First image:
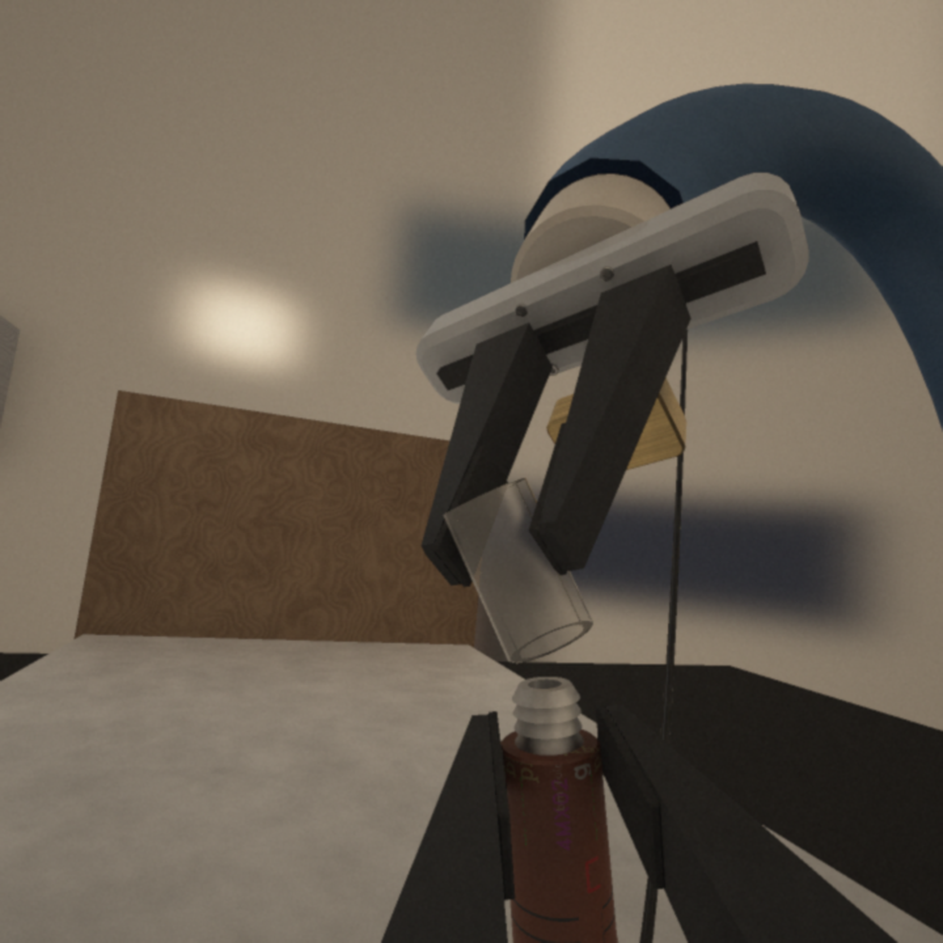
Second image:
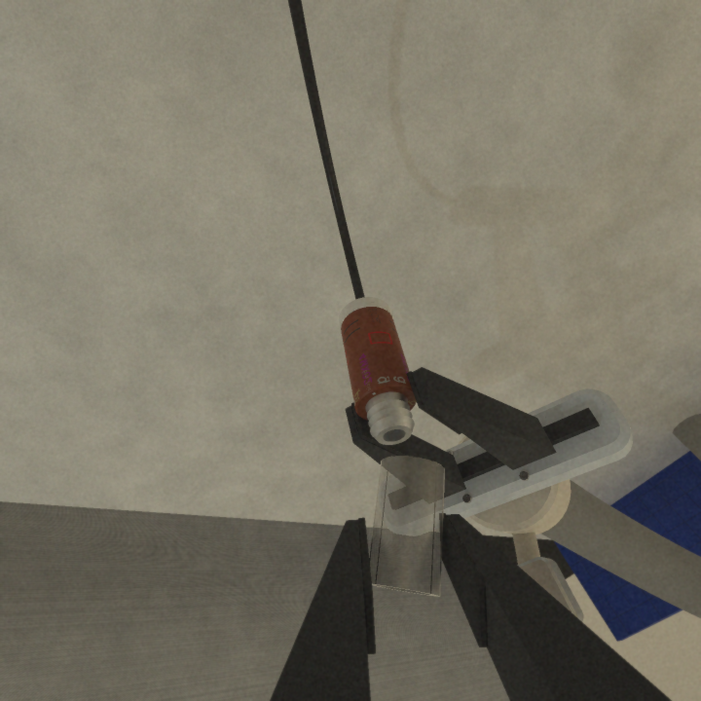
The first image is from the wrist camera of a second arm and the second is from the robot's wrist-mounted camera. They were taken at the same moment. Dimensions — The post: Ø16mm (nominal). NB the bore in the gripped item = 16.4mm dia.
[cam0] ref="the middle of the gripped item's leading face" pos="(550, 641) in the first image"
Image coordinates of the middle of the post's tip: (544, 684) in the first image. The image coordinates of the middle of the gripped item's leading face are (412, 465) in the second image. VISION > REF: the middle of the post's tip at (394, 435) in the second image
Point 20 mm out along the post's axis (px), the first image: (537, 598)
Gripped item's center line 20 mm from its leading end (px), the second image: (407, 529)
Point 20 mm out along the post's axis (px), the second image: (407, 490)
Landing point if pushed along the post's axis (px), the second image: (405, 438)
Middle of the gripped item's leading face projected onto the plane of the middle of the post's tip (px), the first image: (554, 689)

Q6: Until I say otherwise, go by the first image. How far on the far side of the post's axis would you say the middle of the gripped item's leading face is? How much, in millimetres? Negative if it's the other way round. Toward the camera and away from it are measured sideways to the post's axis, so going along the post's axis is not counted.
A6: -4.5

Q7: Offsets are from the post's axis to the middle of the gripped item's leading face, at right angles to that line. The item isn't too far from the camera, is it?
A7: No, it isn't.

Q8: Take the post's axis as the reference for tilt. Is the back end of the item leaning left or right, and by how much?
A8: Left, 20.5°

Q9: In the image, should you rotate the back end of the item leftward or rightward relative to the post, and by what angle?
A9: Rightward, 20.5°

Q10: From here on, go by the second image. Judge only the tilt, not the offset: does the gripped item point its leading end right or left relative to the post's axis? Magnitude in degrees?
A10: Right, 19.0 degrees

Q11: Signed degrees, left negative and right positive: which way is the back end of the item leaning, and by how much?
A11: -19.0°
